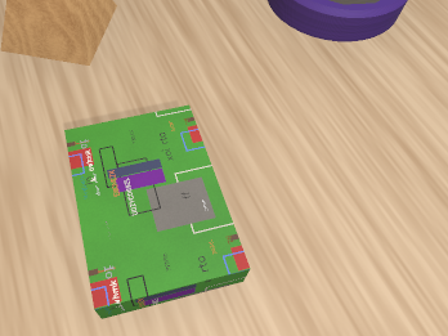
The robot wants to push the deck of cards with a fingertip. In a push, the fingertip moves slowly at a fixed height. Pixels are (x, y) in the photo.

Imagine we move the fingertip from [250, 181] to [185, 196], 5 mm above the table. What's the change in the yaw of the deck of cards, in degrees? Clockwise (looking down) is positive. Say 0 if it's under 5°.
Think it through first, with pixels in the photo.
In the photo, it goes mostly left.
The center of mass is at [149, 202].
The push's line passes through the center of mass.
Pushing left, through the center of mass, slides it with almost no turn.
Answer: 0
